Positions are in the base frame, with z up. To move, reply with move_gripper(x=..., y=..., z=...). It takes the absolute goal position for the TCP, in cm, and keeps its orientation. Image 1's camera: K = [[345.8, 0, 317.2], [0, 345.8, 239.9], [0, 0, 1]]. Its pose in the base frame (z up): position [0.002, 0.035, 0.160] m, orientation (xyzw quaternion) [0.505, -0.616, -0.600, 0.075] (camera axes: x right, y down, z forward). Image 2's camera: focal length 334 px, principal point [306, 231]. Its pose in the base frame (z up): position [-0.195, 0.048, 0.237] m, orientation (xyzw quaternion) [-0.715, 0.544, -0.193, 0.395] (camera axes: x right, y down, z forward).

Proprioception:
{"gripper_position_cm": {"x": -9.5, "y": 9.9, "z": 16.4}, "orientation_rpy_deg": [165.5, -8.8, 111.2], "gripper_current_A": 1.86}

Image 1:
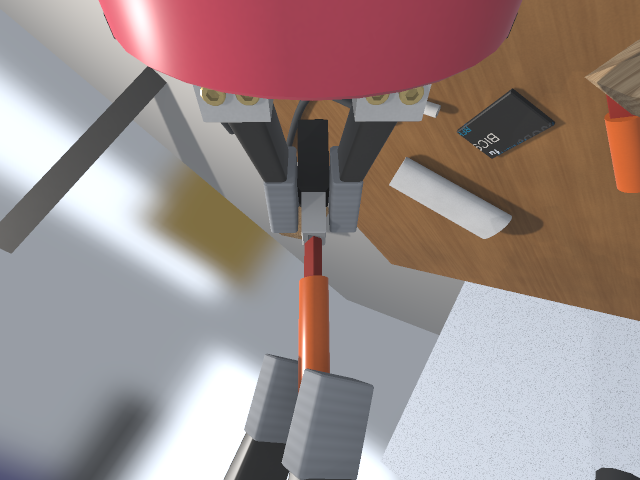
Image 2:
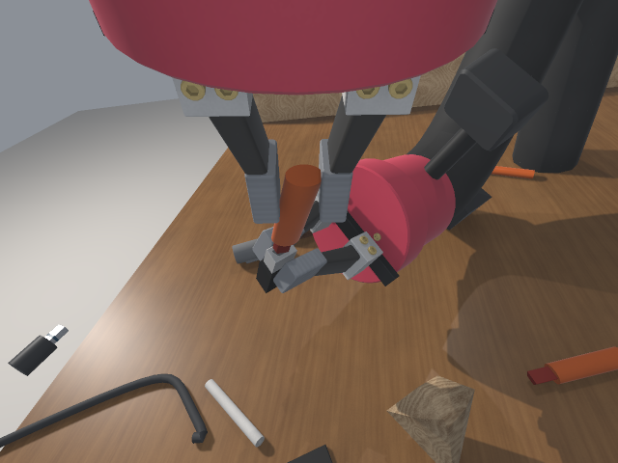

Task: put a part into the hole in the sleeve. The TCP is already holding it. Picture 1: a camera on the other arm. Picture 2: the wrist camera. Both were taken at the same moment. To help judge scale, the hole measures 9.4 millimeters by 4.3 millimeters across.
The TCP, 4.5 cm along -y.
move_gripper(x=-9.5, y=5.4, z=16.4)

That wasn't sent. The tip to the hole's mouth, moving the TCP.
move_gripper(x=-9.5, y=9.9, z=16.4)
